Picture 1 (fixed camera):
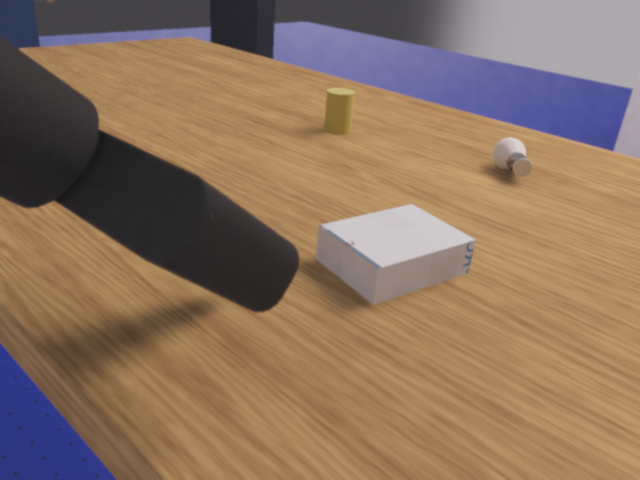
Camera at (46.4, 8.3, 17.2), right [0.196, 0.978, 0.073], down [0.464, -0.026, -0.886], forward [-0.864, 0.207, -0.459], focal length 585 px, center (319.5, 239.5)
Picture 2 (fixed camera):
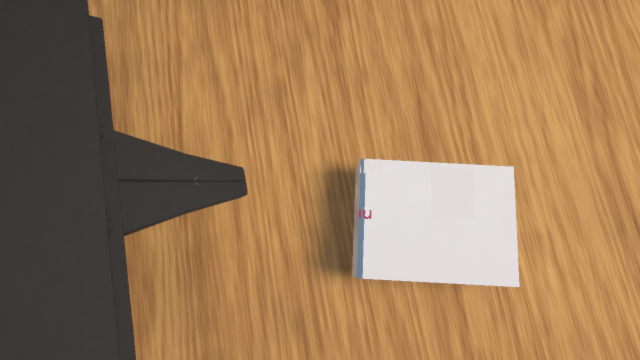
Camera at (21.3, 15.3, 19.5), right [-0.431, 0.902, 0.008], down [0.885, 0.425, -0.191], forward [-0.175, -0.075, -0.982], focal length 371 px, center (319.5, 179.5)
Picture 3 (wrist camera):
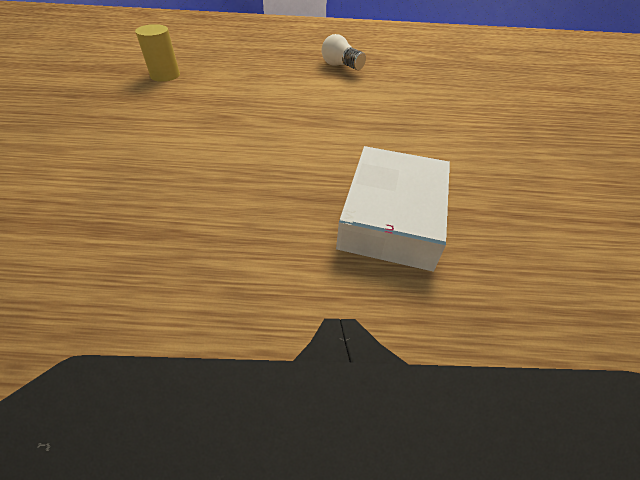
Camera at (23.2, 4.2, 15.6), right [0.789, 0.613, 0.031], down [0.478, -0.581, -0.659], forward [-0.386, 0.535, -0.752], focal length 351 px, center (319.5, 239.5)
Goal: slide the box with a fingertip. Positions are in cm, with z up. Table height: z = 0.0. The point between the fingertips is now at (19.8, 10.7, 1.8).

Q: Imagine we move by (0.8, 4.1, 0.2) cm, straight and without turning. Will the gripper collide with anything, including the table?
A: No.

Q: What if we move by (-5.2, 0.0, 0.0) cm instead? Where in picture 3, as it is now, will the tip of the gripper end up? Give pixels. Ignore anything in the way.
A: (254, 264)

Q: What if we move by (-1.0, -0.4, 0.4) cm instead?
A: (316, 312)

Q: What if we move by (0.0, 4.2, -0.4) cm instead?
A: (387, 269)
